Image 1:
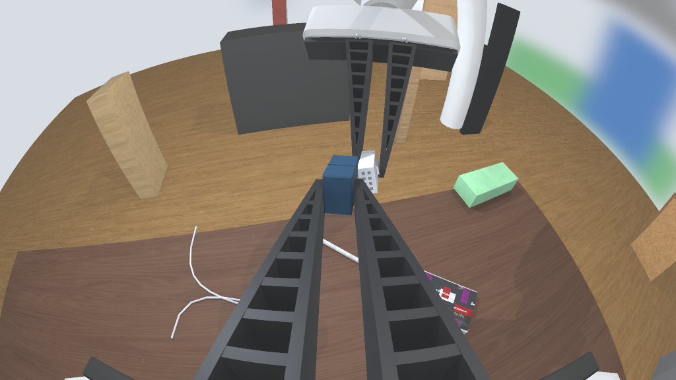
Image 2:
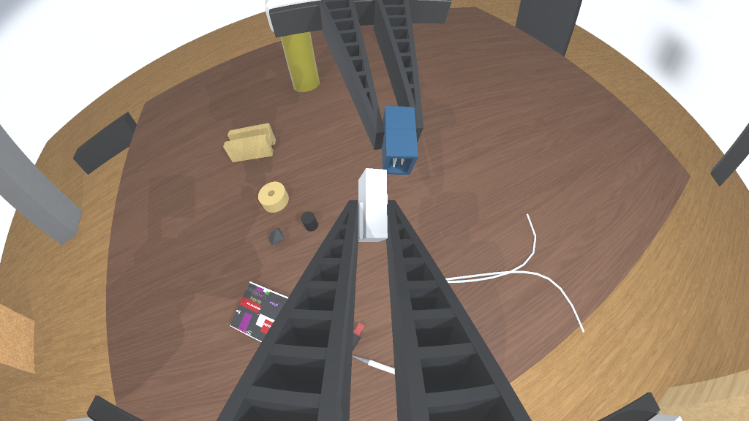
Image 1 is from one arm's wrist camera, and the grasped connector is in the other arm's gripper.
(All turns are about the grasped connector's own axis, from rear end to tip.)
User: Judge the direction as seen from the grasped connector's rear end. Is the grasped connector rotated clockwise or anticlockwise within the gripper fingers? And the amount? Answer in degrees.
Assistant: 13.8° clockwise
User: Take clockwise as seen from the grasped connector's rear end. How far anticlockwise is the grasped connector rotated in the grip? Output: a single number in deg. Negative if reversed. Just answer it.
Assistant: -13.8
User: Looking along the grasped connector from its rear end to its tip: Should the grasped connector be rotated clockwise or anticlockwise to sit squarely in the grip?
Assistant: Anticlockwise
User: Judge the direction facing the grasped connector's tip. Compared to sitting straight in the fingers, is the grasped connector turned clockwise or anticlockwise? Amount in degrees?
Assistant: 13.8° anticlockwise
